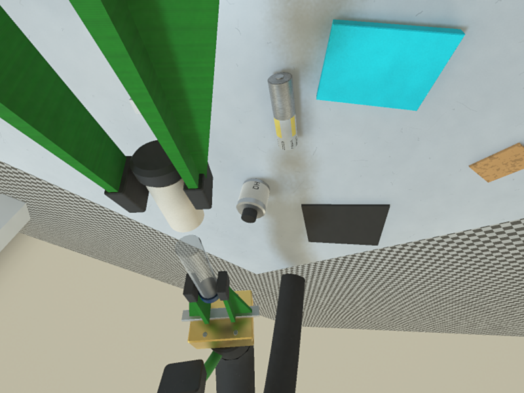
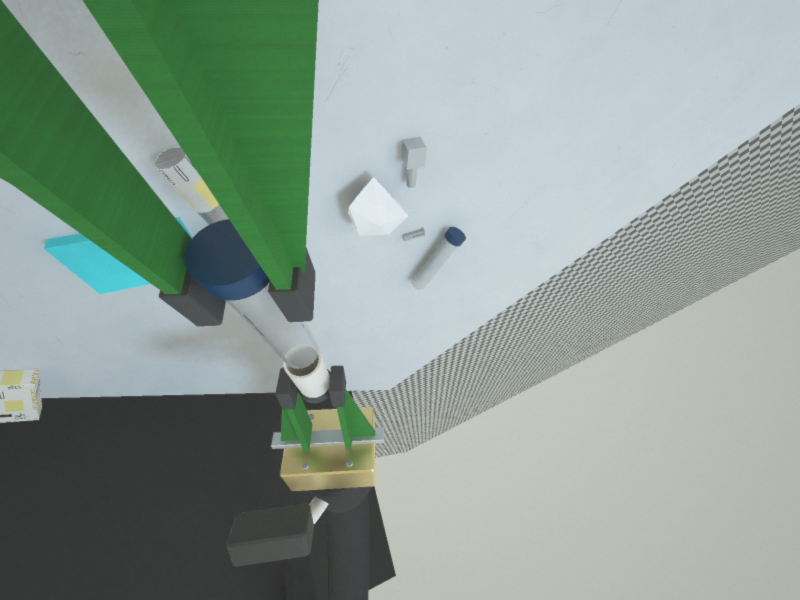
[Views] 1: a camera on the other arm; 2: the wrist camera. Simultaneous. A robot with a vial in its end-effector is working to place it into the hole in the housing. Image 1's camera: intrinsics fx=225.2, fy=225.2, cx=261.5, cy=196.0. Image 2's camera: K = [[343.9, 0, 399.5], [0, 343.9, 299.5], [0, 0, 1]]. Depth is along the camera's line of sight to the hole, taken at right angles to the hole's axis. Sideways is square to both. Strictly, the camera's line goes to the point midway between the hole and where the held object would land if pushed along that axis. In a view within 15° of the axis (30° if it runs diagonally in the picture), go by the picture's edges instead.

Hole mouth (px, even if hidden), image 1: (186, 217)
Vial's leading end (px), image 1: (187, 245)
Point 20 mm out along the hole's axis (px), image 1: (194, 233)
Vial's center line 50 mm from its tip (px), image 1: (203, 276)
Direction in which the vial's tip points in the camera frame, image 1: [-0.01, -0.68, -0.74]
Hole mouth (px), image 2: (302, 360)
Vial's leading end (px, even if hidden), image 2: (300, 351)
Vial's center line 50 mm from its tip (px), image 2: (268, 307)
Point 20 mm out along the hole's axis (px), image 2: (294, 346)
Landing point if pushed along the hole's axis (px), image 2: (310, 369)
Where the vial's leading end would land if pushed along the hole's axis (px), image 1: (176, 225)
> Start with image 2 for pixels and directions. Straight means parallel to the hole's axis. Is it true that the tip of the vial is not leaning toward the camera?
Yes
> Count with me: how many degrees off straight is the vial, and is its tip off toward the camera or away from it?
3.3 degrees, away from the camera.
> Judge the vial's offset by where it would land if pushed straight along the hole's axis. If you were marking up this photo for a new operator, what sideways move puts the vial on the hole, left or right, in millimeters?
Left, 1.6 mm
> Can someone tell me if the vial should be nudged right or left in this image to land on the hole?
It should be nudged left.
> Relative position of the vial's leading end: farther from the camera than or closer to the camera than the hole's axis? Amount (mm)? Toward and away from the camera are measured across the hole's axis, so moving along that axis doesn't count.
Closer, 7.0 mm
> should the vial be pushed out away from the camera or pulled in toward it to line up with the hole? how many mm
pushed out away from the camera, 7.0 mm
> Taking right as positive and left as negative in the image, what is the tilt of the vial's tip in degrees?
2.8°
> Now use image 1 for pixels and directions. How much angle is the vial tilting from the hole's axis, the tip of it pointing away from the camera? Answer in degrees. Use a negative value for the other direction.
4.0
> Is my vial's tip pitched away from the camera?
Yes.
